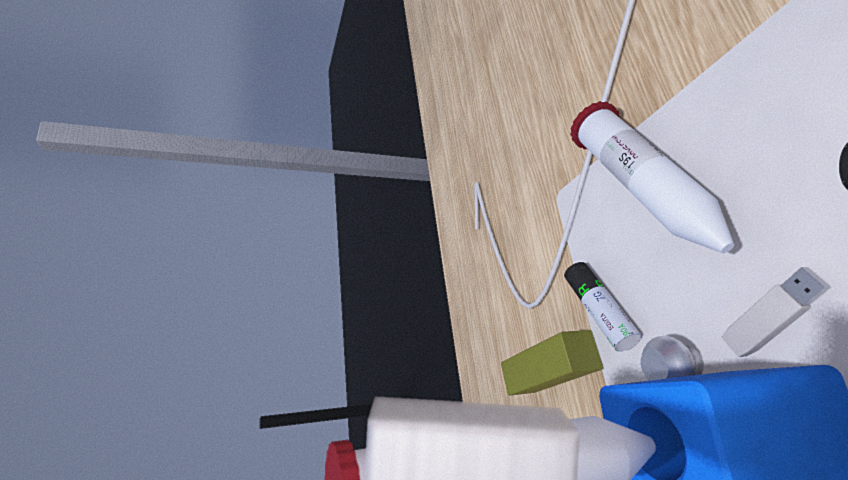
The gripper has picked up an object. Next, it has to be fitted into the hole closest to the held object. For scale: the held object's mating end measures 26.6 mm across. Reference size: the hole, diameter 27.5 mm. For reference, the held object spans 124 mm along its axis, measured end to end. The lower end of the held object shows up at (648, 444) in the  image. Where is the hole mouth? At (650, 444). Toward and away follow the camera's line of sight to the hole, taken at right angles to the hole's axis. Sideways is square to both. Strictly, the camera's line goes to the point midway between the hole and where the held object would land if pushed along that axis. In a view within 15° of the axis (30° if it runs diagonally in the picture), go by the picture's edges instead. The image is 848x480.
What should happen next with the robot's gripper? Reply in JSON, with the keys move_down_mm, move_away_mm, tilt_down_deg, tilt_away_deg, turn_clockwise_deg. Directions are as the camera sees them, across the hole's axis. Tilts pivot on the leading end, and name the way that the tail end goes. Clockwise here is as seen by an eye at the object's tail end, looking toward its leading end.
{"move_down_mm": 0.0, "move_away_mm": 0.0, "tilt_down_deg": 0, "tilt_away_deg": 0, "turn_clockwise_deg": 0}
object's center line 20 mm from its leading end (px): (609, 452)
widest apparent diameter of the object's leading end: 20 px
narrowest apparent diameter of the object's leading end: 12 px
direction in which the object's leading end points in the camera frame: [0.93, 0.03, 0.36]
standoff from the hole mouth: 1.2 mm
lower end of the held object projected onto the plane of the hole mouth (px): (650, 444)
